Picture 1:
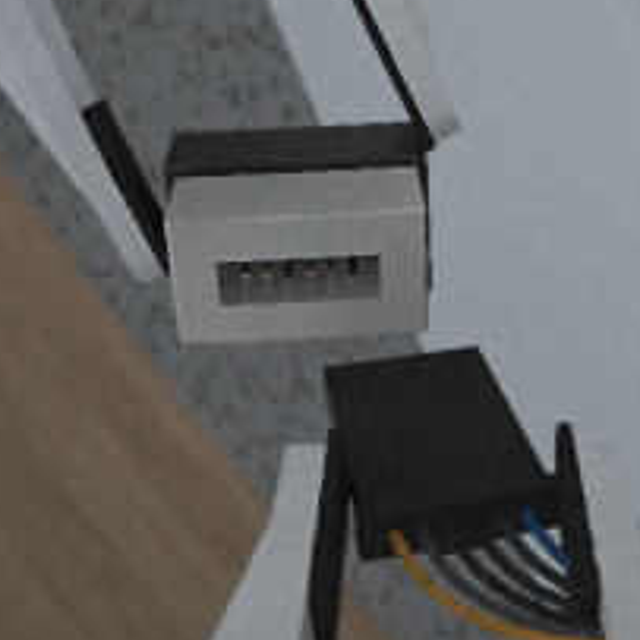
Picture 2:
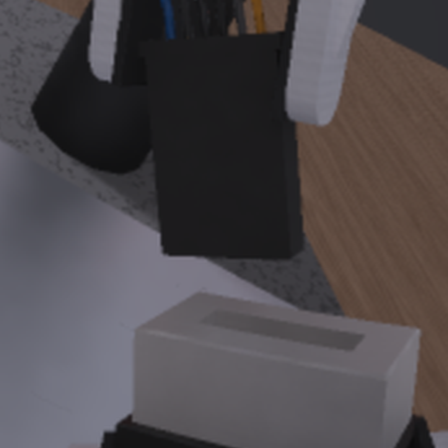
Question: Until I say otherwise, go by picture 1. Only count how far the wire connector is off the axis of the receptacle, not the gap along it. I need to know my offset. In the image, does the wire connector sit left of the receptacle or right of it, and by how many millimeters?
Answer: Right of it, 11.0 mm

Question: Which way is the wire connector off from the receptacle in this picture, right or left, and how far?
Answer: Right, 11.0 mm

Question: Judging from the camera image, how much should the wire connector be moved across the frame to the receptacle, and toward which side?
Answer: 11.0 mm toward the left

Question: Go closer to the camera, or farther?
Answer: Closer.

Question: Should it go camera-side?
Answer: Yes.

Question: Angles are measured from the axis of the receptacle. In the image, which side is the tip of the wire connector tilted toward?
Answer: Left

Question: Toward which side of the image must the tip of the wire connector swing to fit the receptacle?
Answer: Right

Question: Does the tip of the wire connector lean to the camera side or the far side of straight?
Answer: It leans to the far side, by 2.0°.

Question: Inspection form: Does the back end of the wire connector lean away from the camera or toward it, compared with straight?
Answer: The back end leans 2.0° toward the camera.

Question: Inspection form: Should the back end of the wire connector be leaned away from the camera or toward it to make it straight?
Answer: The back end should be leaned 2.0° away from the camera.
